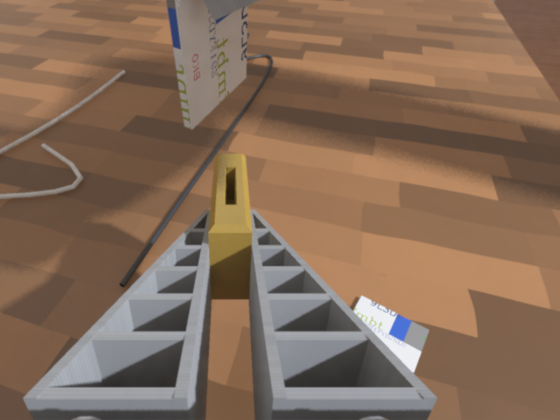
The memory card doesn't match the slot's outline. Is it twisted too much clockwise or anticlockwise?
clockwise
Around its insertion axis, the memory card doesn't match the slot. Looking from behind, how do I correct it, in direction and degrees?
Counter-clockwise by 31°
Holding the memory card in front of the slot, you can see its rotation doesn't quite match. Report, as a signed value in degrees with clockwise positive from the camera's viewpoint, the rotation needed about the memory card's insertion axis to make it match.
-31 degrees
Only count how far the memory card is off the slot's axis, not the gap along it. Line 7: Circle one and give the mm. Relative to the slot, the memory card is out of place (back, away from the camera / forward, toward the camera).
Forward, toward the camera, 12.7 mm
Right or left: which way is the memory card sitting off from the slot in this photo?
left
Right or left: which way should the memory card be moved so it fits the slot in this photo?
right
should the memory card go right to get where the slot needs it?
yes
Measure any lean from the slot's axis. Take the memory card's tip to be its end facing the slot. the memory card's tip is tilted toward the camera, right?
no
